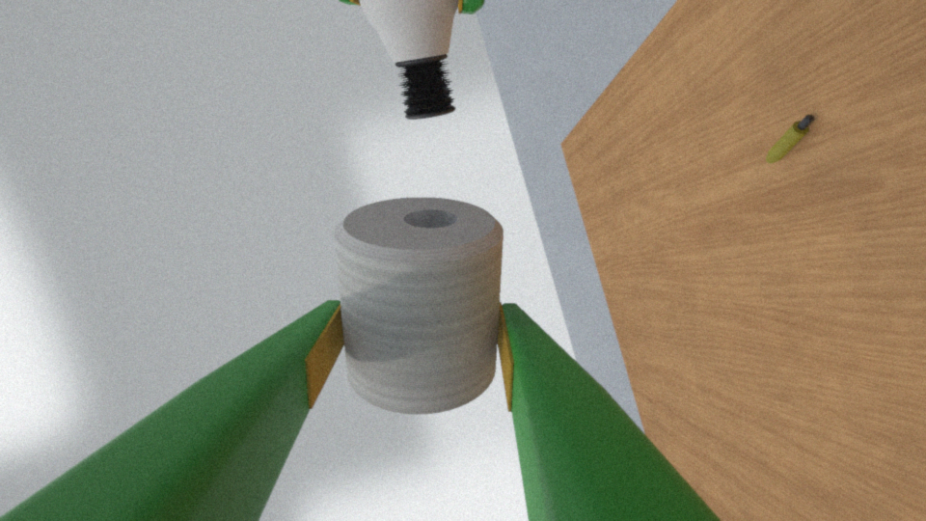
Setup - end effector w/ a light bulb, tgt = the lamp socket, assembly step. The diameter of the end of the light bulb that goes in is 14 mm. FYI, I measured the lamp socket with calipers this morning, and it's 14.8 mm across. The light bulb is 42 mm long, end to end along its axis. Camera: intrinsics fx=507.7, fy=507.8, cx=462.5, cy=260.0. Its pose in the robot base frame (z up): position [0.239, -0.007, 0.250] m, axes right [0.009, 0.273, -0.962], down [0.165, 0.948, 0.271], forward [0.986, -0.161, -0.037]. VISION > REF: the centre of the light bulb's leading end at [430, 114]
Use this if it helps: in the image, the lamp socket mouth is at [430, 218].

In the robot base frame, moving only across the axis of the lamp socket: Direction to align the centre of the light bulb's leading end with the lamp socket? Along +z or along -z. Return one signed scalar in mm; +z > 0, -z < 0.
0.7

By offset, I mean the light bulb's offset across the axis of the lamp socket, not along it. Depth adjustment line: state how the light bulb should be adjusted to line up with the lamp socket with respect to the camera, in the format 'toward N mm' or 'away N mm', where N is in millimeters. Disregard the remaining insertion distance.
toward 5.0 mm

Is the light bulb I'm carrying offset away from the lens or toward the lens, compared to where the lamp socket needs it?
It's offset away from the lens.

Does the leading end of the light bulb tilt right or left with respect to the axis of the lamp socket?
Right

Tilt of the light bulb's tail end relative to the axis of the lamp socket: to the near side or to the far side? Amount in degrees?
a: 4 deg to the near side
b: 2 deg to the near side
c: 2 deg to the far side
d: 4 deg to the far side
c

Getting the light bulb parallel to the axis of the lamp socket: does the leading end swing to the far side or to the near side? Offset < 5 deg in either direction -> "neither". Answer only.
neither

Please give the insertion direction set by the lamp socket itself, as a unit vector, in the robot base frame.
[0.56, 0.79, 0.25]

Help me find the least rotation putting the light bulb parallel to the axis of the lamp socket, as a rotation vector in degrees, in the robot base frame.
[8, -5, -3]

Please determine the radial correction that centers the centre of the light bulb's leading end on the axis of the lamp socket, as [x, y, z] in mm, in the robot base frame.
[-4.1, 2.7, 0.7]

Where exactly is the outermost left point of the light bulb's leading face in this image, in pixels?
[405, 118]

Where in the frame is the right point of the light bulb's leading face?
[456, 110]

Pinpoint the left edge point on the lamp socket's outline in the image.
[403, 218]

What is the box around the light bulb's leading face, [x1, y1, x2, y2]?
[405, 109, 455, 119]

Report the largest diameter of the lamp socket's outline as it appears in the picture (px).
54

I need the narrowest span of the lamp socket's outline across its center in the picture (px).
18

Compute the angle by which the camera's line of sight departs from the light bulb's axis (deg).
83

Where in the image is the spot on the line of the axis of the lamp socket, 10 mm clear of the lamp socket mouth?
[430, 183]

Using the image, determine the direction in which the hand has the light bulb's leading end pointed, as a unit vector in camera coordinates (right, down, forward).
[0.15, 0.91, 0.39]

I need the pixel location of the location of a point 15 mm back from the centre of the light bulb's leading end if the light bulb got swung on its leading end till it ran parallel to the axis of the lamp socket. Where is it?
[430, 52]

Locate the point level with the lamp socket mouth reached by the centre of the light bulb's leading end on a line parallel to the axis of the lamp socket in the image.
[431, 212]

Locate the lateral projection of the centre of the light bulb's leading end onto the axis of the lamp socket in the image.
[429, 117]

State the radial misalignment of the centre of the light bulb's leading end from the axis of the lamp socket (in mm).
5.0
